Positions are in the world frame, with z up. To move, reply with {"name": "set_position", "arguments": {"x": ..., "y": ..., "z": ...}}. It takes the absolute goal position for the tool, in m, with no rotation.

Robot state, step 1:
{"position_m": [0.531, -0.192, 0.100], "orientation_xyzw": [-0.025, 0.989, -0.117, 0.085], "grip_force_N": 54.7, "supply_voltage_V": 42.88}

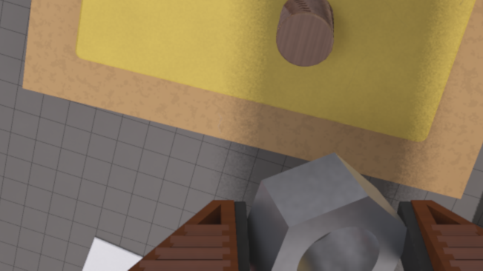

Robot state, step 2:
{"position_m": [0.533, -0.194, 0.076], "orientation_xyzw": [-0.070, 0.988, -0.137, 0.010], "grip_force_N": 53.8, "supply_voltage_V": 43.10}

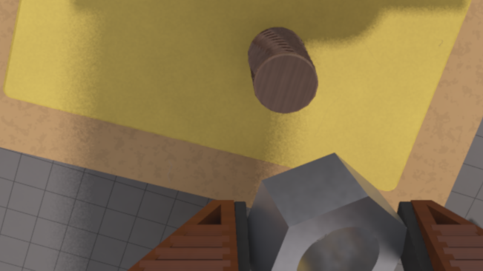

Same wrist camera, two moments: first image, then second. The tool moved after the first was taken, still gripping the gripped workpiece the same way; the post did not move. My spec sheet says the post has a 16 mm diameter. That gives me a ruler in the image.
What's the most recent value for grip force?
53.8 N
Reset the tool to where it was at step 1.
{"name": "set_position", "arguments": {"x": 0.531, "y": -0.192, "z": 0.100}}
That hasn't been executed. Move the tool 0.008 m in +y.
{"name": "set_position", "arguments": {"x": 0.533, "y": -0.186, "z": 0.076}}
